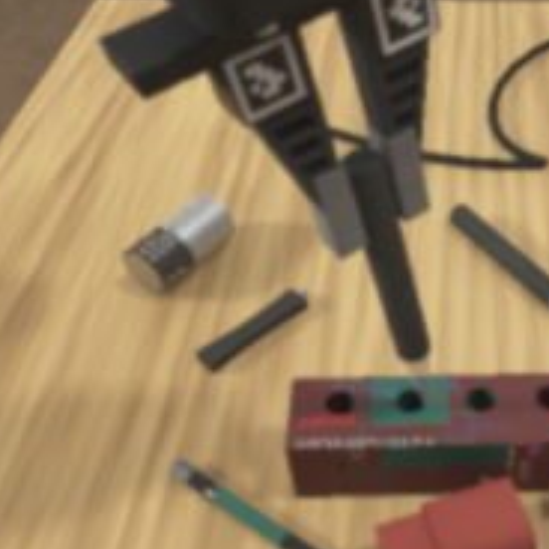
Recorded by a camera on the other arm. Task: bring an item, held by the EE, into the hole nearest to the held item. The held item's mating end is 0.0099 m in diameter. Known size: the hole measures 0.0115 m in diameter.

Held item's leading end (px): (430, 406)
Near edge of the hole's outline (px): (410, 413)
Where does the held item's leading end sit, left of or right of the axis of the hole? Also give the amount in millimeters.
Right, 7.2 mm
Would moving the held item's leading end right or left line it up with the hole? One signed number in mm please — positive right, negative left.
-7.2
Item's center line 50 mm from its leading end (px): (404, 314)
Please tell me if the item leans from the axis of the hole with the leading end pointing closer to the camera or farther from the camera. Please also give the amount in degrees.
0 deg
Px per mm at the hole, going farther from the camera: 2.2
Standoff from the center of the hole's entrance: 0.3 mm
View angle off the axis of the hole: 37 deg
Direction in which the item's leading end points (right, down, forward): [0.16, 0.65, 0.74]
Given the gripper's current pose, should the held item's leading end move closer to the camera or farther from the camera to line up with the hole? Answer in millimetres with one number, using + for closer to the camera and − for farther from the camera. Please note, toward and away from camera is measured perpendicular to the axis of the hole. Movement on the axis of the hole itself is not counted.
-3.1
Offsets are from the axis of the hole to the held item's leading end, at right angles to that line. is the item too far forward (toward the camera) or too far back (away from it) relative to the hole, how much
too far forward, 3.1 mm
